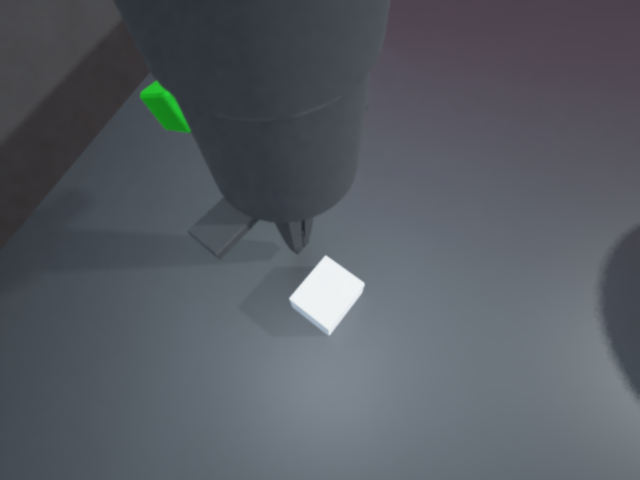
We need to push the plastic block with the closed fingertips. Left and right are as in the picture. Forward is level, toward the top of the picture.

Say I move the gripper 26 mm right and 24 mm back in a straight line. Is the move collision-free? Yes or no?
No
